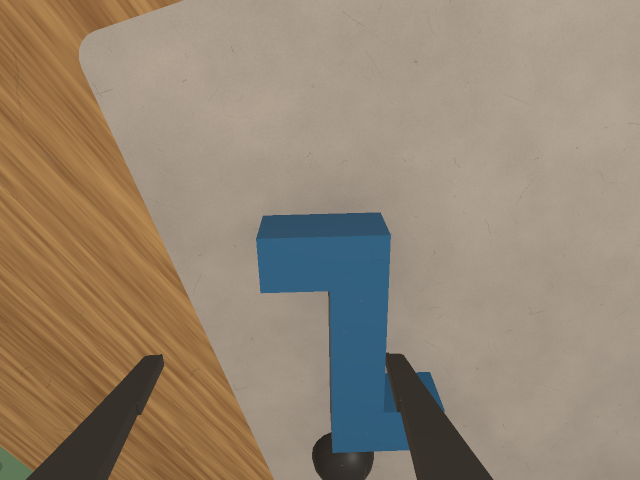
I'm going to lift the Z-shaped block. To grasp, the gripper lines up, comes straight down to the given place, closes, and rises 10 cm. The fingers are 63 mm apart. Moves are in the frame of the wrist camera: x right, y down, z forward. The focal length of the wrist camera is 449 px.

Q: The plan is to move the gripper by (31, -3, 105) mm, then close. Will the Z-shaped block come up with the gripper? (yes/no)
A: yes

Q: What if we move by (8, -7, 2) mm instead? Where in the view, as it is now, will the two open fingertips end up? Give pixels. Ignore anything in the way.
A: (192, 332) and (410, 331)

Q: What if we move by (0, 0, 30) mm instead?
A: (193, 336) and (373, 335)

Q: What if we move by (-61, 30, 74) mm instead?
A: (85, 383) and (226, 382)

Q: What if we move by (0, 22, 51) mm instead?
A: (208, 381) and (366, 379)

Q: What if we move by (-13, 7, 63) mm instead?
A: (185, 336) and (334, 335)

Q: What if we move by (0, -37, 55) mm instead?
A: (211, 231) and (365, 231)

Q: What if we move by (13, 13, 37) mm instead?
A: (233, 367) and (405, 366)

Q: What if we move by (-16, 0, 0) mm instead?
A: (108, 359) and (330, 358)
